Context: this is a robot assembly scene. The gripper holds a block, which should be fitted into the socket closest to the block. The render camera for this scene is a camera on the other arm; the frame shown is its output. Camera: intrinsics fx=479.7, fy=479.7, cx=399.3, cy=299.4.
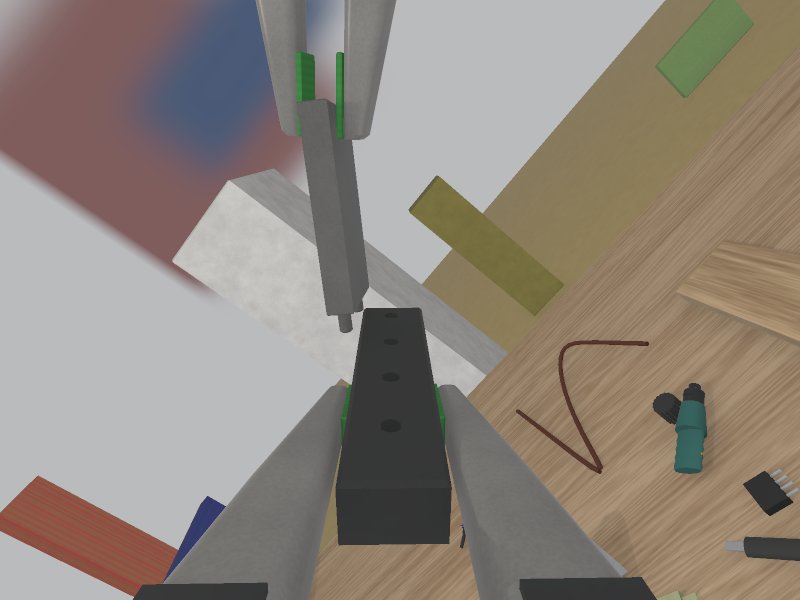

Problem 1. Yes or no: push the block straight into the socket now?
No. Swing the block's back end 5° right and 5° toward the camera, pivoting on its tip. Twist it 5° counterclockwise, as seen from its back end. Shift the block 14 mm right and 5 mm toward the camera. Then slide it straight in.

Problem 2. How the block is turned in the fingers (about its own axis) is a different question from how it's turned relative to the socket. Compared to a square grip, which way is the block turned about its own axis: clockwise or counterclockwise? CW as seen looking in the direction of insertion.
counterclockwise

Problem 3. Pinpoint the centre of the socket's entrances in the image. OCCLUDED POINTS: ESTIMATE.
[391, 327]

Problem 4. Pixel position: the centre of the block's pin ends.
[352, 320]

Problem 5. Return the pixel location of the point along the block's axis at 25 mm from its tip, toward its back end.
[344, 254]

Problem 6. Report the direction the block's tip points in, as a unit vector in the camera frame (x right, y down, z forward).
[0.10, 0.96, 0.26]

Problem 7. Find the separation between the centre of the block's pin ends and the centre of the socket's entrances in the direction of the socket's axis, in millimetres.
1 mm

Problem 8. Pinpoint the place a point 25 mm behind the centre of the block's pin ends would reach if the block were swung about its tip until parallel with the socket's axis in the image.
[350, 255]

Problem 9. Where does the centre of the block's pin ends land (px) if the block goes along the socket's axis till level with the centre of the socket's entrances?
[352, 323]

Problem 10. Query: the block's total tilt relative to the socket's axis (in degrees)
7°
